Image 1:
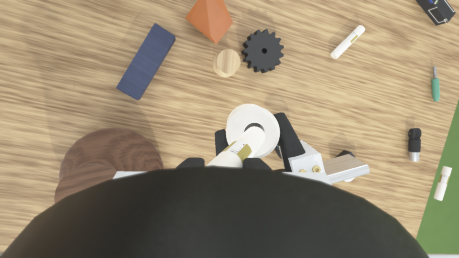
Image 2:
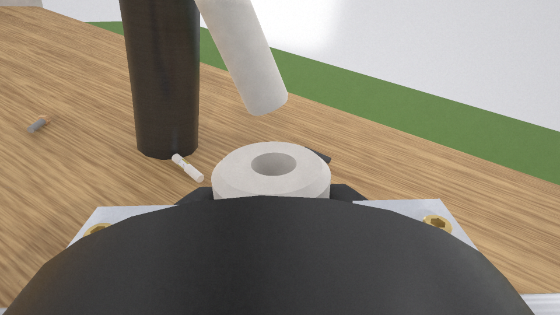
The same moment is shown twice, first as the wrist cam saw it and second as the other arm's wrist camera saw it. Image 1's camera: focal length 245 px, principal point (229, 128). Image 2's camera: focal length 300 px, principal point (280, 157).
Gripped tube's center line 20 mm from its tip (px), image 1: (244, 148)
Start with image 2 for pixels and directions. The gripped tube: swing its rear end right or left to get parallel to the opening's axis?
Right
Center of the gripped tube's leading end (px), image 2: (269, 105)
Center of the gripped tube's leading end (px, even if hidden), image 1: (255, 135)
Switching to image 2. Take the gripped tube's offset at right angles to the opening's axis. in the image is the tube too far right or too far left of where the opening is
too far left
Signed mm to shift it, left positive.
-1 mm
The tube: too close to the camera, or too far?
Too far
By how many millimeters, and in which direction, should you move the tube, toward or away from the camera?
1 mm toward the camera
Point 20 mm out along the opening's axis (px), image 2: (271, 88)
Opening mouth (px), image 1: (254, 133)
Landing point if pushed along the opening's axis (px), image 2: (271, 160)
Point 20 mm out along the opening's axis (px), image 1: (258, 139)
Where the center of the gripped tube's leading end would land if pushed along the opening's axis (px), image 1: (252, 131)
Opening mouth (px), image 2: (273, 163)
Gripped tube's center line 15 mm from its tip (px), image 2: (242, 44)
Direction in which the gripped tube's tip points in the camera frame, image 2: [0.37, 0.80, 0.46]
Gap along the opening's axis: 15 mm
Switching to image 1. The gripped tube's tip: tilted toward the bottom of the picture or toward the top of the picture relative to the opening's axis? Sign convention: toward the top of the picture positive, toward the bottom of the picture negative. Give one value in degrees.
+6
